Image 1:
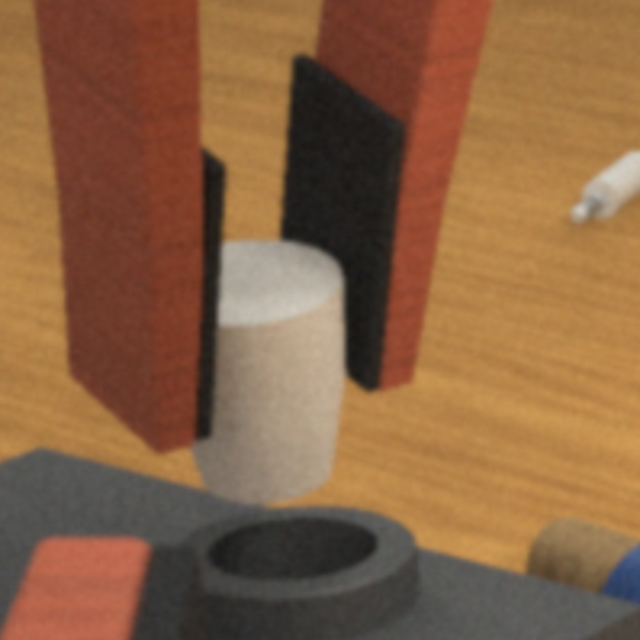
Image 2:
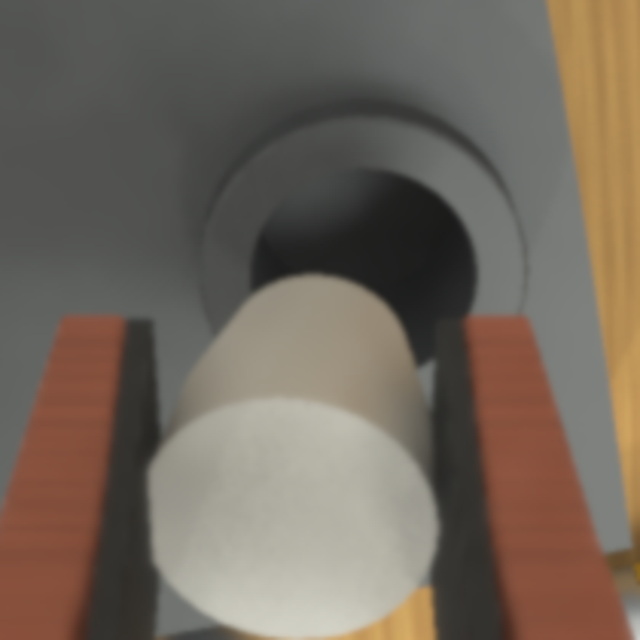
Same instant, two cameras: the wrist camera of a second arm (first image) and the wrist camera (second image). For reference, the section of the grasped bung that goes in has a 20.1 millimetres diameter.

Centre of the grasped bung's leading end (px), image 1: [266, 471]
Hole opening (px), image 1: [292, 548]
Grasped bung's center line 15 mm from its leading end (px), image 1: [253, 353]
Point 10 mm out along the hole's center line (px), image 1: [285, 468]
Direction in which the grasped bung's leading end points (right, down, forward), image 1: [0.03, 0.80, 0.60]
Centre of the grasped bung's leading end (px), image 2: [317, 356]
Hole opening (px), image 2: [364, 277]
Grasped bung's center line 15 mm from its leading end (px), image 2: [299, 456]
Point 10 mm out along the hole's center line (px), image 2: [369, 319]
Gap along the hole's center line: 11.5 mm
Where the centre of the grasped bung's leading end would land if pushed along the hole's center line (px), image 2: [315, 306]
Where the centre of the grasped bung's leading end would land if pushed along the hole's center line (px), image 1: [275, 563]
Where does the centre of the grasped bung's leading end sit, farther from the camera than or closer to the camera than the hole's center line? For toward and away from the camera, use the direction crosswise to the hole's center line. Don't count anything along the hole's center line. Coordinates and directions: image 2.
Farther
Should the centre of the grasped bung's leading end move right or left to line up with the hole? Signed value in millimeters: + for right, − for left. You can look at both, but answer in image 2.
4.5
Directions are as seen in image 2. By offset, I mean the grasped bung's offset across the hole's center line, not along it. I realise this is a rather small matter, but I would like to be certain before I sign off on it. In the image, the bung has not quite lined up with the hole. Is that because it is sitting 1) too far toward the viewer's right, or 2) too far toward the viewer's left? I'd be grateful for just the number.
2
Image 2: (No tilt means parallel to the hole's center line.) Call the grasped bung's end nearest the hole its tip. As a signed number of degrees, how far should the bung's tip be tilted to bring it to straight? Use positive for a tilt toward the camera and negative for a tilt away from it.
-7°
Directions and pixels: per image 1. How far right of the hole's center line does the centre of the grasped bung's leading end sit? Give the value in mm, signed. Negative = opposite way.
-2.2
